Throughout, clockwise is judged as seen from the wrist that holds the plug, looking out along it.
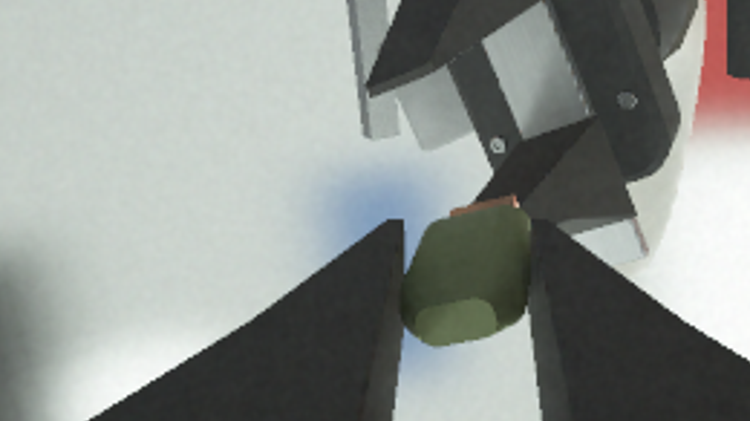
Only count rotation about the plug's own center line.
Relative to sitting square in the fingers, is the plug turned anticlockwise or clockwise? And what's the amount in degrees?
Anticlockwise, 16°

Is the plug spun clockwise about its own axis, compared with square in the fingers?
No
